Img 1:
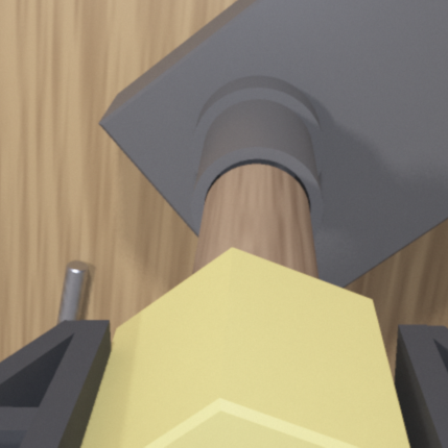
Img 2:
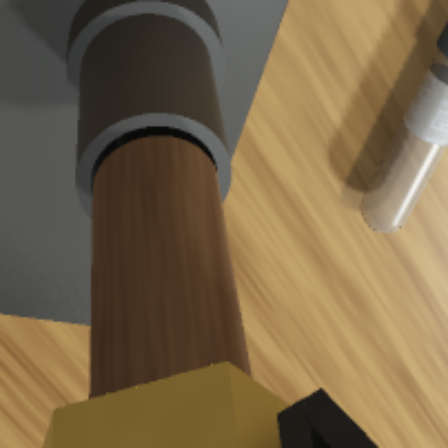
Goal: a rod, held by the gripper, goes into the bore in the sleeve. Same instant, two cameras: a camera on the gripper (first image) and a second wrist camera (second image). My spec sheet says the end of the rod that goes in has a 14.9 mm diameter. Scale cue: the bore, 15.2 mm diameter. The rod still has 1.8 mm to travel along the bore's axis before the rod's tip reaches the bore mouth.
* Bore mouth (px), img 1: [257, 208]
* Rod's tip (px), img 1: [256, 213]
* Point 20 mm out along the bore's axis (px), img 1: [256, 275]
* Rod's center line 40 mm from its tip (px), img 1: [253, 385]
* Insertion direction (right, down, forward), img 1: [0.02, -0.31, 0.95]
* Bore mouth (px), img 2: [154, 179]
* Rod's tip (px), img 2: [156, 188]
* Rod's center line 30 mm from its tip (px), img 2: [172, 397]
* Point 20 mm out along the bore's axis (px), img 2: [163, 302]
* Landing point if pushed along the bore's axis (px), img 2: [155, 179]
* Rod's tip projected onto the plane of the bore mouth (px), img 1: [256, 208]
